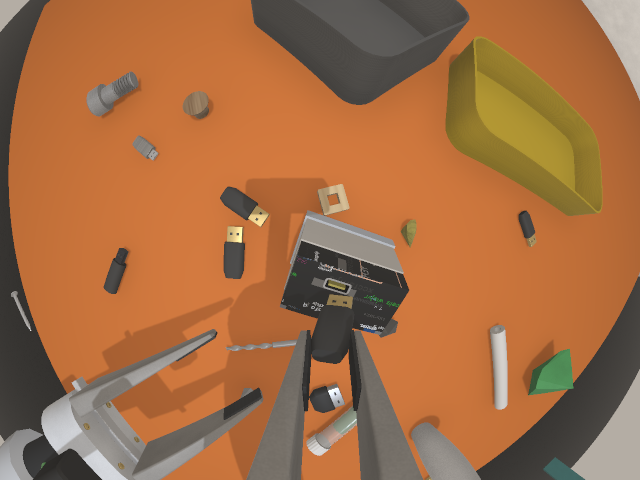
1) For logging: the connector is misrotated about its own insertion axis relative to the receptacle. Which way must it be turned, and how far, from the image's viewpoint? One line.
clockwise 19 degrees
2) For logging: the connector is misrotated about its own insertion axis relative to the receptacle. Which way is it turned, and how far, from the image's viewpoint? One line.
counterclockwise 19 degrees
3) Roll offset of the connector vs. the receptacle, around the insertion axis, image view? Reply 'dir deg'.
ccw 19
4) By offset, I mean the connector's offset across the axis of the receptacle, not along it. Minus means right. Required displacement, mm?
1.9 mm
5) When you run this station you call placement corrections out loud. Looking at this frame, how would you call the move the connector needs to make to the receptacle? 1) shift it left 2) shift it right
1
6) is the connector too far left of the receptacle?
no
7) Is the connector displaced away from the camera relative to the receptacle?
Yes
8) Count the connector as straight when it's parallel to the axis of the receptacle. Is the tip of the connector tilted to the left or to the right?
The tip is tilted to the right.
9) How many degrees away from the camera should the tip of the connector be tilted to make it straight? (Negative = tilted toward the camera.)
-2°
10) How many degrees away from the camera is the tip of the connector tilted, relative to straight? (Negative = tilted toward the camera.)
2°
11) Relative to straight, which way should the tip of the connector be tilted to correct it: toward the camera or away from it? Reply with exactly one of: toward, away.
toward
